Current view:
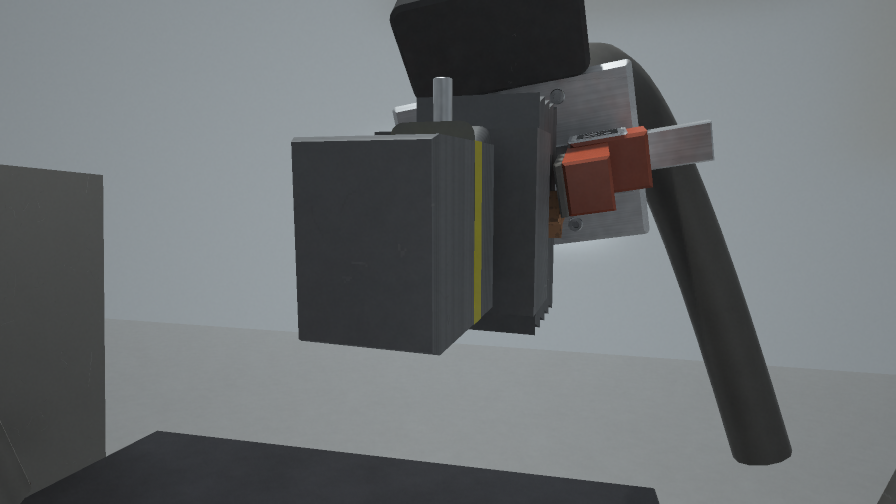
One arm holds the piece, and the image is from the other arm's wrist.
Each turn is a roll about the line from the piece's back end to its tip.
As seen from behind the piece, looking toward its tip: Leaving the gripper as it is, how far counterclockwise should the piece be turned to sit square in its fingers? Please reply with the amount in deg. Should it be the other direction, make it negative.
-9
